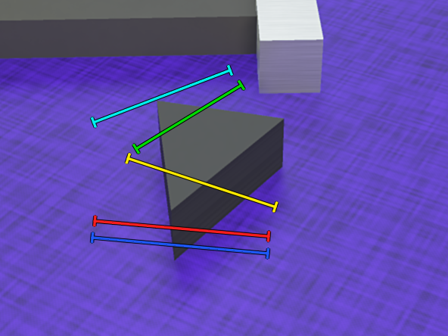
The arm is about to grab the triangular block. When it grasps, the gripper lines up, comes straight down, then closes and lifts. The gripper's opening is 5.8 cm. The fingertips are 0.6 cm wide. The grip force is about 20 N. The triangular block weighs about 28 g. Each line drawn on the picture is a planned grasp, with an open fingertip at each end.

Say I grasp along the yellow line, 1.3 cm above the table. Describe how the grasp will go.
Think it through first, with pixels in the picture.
Open fingertips: (128, 158) and (275, 206)
Way in: clear.
The fingers overlap it by 0.9 cm from their tips.
Width at the pads: 2.4 cm
Once gripped, the pads press on it about 20° from head-on.
Weight: about 28 g
Center of mass: (205, 164), 1.1 cm horizontally from the middle of where it's gripped
The pads can hold that.
Answer: It's held firmly, and lifts cleanly.
